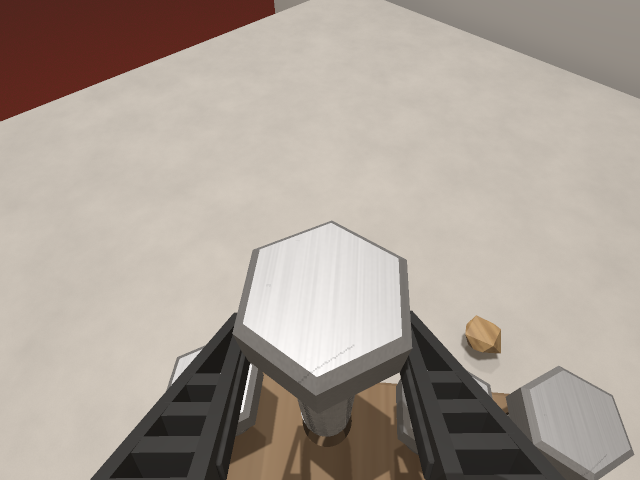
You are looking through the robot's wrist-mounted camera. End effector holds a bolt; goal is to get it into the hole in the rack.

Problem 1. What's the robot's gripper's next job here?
It's lined up and straight, so guide it straight in.
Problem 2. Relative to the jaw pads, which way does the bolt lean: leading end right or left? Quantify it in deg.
0°
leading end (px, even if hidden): (326, 410)
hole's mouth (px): (327, 418)
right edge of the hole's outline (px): (351, 418)
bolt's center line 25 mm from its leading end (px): (326, 394)
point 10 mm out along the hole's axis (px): (327, 413)
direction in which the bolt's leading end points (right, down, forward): [0.02, 0.59, 0.80]
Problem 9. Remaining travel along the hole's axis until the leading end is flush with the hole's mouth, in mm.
Unclear from nearly end-on: probably 7 to 26 mm. A look from the side would help.
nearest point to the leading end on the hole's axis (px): (327, 410)
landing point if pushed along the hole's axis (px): (326, 418)
